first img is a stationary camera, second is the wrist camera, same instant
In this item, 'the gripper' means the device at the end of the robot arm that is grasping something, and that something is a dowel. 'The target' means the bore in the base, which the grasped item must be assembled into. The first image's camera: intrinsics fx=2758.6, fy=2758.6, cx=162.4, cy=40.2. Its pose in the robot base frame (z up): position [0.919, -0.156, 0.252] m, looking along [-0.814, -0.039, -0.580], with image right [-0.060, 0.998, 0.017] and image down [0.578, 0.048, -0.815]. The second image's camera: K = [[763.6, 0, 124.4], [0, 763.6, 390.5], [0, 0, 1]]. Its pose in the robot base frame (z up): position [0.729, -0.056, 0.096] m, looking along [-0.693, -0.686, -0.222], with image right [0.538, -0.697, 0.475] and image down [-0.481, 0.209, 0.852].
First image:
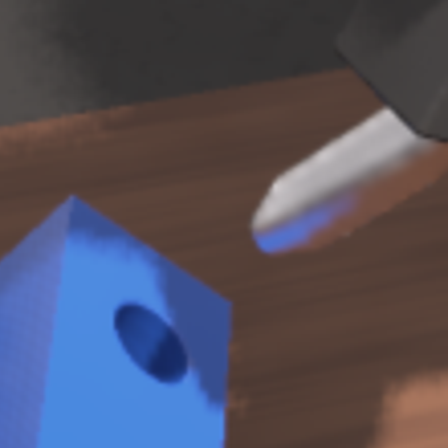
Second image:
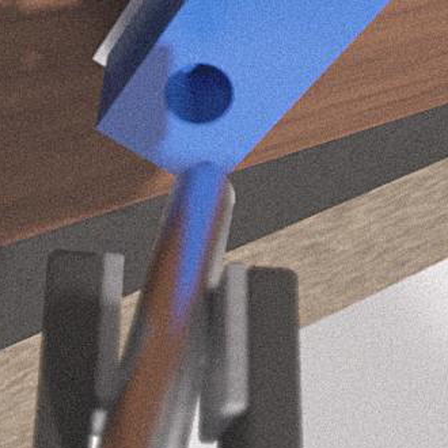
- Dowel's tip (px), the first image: x=264, y=236
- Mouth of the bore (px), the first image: x=153, y=341
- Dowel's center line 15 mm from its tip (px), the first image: x=364, y=173
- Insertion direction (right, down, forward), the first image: [-0.64, 0.60, 0.48]
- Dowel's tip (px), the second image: x=206, y=175
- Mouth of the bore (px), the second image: x=198, y=96
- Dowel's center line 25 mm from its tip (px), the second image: x=183, y=273
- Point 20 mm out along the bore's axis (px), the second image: x=197, y=166
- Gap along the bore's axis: 22.0 mm
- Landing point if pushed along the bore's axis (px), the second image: x=207, y=97
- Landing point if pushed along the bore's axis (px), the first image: x=144, y=339
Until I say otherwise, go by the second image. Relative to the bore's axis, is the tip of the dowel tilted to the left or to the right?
Right
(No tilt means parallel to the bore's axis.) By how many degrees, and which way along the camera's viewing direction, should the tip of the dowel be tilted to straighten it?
5° toward the camera
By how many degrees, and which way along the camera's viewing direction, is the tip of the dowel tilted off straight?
5° away from the camera
